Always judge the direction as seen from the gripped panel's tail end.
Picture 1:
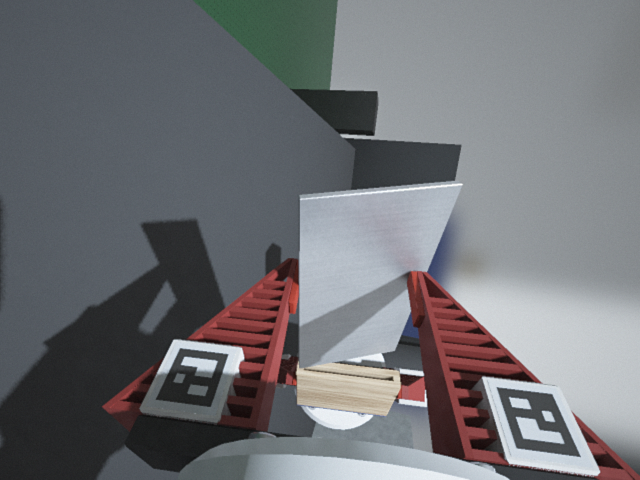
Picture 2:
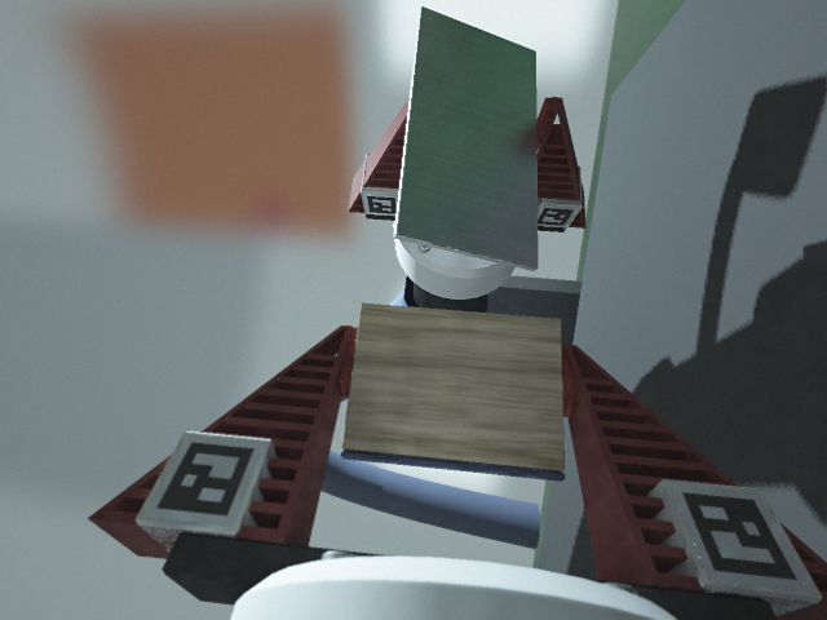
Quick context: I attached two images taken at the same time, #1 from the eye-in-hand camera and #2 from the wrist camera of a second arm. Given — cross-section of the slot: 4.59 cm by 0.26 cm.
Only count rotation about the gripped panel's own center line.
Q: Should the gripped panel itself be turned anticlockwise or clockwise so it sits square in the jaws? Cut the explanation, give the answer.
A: Clockwise

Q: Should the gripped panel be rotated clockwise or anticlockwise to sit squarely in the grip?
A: Clockwise
